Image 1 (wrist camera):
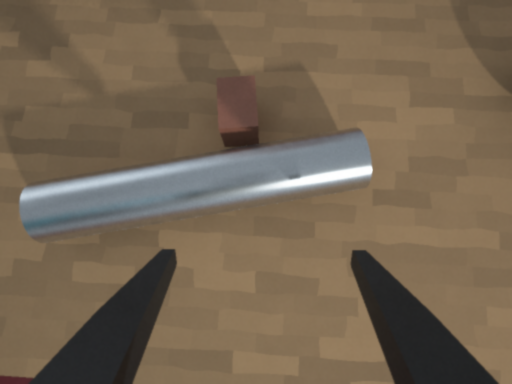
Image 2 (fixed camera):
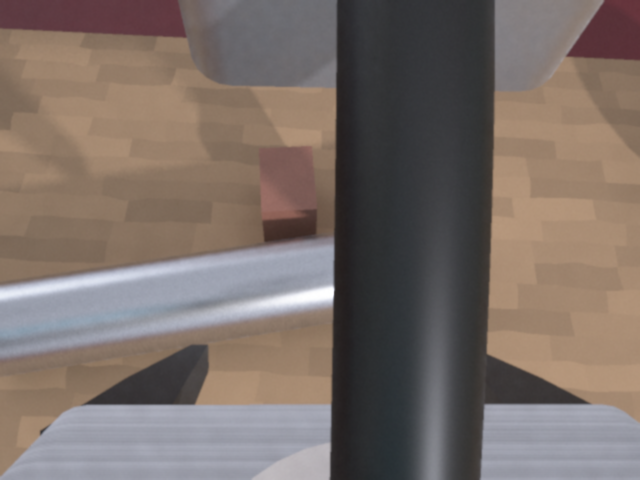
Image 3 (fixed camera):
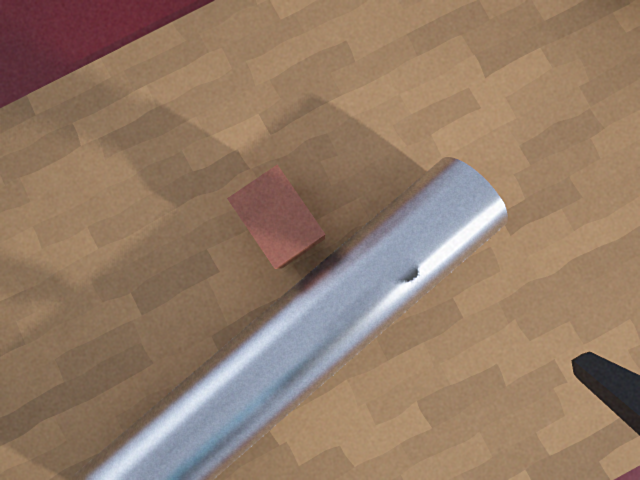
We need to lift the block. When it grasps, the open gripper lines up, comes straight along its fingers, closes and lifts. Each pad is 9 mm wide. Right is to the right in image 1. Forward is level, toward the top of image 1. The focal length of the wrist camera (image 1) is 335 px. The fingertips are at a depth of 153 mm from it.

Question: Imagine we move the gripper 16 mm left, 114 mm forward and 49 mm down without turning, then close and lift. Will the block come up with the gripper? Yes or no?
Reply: Yes
